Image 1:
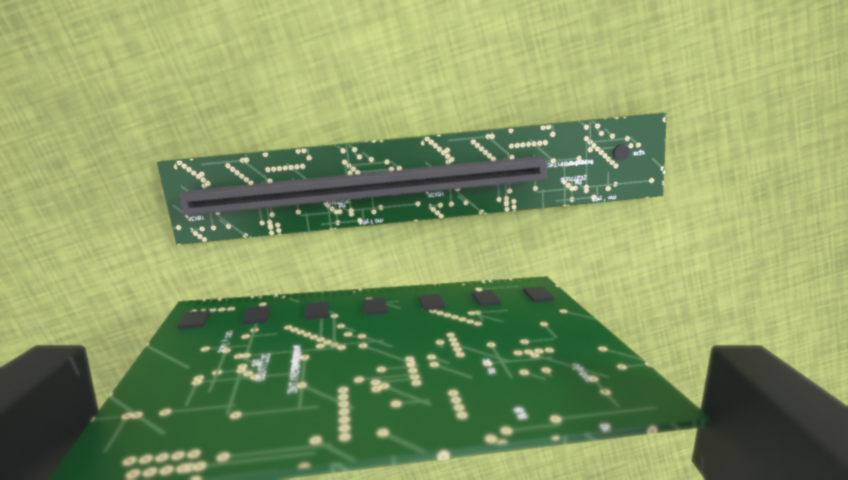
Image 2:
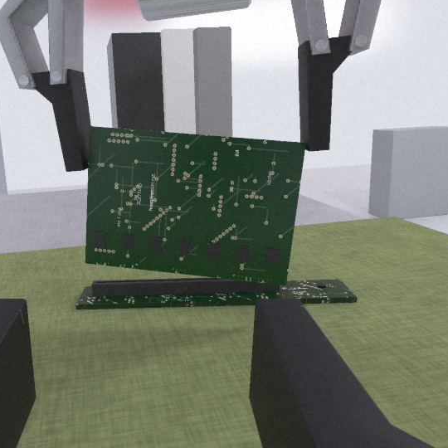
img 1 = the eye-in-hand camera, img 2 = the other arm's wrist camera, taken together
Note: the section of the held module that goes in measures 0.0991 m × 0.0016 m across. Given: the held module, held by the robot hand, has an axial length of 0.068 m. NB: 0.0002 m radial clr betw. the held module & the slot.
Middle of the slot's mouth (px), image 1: (365, 187)
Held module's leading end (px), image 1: (373, 290)
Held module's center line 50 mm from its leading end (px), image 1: (393, 392)
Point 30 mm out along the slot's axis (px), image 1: (358, 212)
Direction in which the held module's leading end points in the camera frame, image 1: [-0.17, -0.27, 0.95]
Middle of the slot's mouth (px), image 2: (184, 279)
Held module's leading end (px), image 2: (183, 273)
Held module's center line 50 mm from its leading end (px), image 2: (191, 173)
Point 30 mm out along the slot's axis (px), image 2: (182, 227)
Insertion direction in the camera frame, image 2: [0.05, 0.98, 0.21]
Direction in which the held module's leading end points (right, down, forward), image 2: [-0.07, 0.97, 0.22]
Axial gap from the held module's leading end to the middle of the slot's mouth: 13.4 mm
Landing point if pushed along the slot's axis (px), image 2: (184, 299)
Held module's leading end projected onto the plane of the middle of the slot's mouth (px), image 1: (375, 273)

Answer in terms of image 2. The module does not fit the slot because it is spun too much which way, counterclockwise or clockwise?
clockwise

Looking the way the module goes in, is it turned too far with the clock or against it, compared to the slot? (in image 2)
With it

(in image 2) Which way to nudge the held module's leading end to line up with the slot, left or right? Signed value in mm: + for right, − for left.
0.5

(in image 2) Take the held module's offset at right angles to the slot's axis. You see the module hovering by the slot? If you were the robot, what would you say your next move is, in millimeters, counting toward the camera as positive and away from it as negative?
-25.8 mm

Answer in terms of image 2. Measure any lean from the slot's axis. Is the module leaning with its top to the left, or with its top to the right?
Top to the right

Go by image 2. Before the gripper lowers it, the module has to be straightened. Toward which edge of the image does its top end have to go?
Left
